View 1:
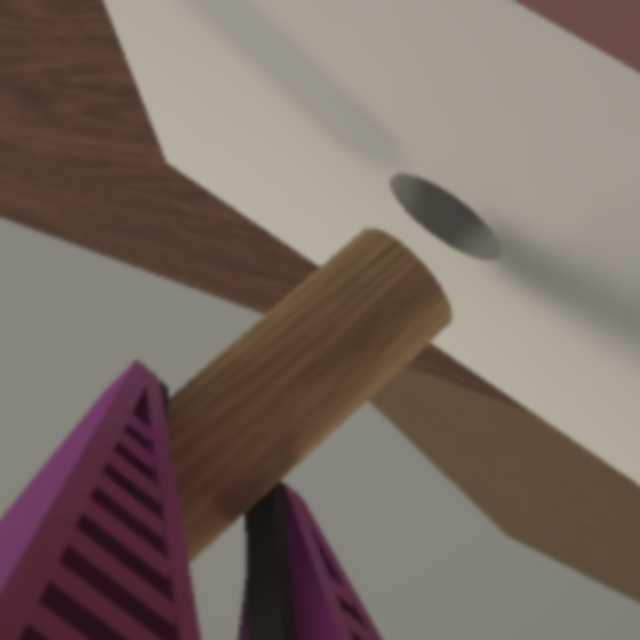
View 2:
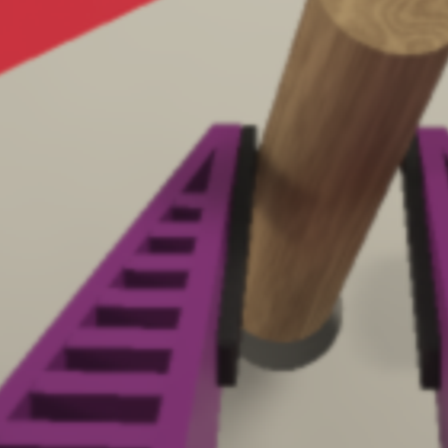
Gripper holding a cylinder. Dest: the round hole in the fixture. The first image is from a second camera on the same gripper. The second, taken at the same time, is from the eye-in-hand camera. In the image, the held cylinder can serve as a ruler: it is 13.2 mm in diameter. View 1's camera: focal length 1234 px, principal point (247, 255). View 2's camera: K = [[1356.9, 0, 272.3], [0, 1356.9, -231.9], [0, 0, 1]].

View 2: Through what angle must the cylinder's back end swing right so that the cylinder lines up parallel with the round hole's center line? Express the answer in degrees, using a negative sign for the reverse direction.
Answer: -11
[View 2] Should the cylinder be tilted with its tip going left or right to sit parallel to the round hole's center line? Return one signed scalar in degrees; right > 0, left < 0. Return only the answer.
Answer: 11
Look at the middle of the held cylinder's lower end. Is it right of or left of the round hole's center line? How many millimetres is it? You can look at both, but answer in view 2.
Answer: 0.2 mm left
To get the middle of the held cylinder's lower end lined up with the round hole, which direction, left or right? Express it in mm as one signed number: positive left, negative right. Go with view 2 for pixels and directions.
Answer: -0.2
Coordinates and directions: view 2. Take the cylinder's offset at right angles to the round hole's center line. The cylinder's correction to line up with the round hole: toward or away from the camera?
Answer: Away
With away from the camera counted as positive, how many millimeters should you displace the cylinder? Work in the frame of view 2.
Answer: 0.7 mm
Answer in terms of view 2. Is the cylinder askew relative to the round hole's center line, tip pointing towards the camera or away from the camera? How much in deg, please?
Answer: 1° away
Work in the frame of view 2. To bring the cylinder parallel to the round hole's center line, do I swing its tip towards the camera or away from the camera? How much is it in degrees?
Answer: 1° towards
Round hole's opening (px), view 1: (444, 217)
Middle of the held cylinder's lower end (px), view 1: (405, 277)
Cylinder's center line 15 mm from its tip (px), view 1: (299, 371)
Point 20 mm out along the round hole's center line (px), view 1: (332, 367)
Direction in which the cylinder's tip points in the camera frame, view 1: [0.74, -0.62, 0.27]
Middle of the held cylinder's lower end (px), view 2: (278, 282)
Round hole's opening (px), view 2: (281, 309)
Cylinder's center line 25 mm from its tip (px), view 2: (323, 167)
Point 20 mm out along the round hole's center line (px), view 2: (277, 221)
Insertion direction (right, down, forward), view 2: [0.03, 0.73, 0.68]
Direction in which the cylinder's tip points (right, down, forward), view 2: [-0.17, 0.71, 0.68]
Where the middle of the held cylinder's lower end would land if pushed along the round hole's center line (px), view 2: (279, 315)
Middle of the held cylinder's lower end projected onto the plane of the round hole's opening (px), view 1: (449, 218)
